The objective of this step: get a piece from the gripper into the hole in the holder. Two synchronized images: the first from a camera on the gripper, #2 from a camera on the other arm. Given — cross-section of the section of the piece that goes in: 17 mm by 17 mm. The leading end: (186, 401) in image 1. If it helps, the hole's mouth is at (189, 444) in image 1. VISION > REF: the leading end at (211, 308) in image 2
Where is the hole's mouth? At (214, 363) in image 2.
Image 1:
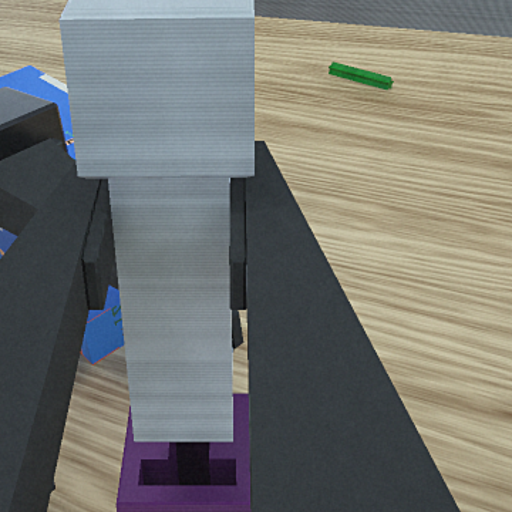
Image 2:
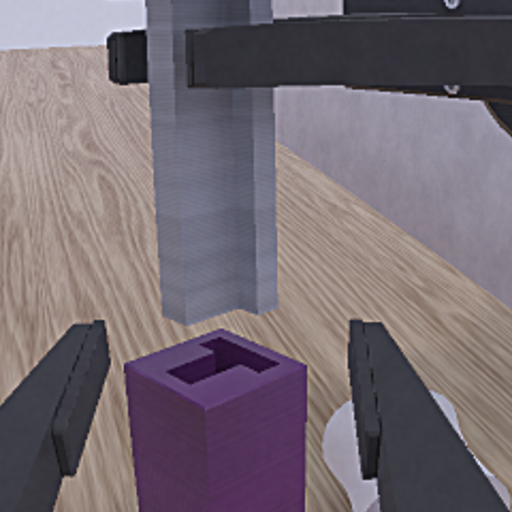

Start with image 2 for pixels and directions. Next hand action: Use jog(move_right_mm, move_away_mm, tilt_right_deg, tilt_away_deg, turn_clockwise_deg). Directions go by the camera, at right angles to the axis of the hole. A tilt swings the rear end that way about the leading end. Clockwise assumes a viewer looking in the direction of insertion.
jog(0.1, 0.1, 0, -1, 0)
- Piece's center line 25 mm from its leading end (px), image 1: (180, 295)
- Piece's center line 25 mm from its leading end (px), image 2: (205, 172)
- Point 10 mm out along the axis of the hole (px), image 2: (212, 314)
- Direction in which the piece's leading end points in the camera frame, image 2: [0.02, 0.95, 0.33]
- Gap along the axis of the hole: 11 mm
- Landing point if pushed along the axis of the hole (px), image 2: (213, 363)
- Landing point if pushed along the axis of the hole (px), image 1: (189, 443)
